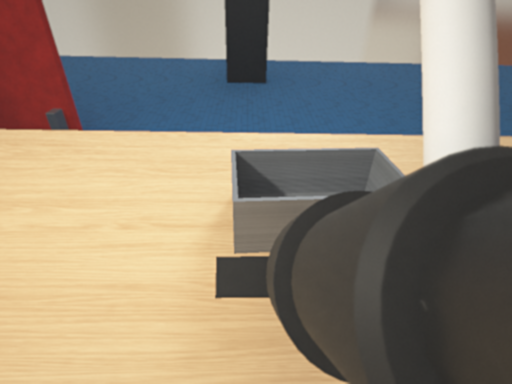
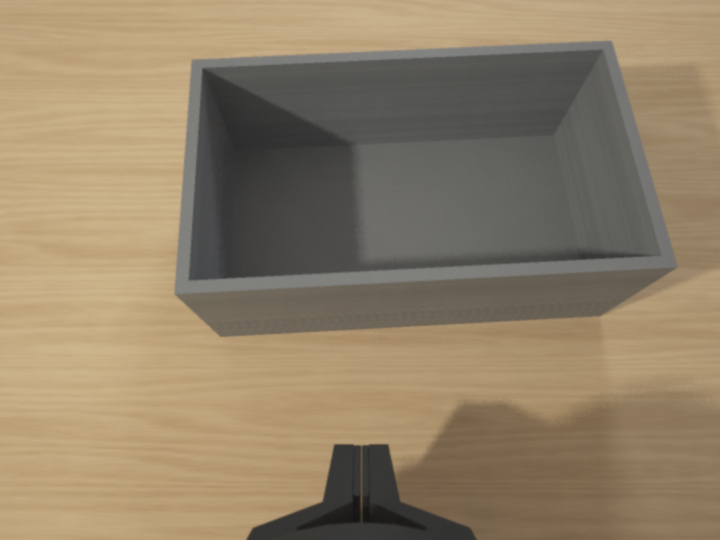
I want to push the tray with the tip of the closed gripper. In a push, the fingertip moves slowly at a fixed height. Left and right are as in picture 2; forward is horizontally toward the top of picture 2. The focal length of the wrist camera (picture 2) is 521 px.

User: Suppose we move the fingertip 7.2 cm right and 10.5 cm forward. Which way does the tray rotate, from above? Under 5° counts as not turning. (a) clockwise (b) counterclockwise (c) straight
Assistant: b
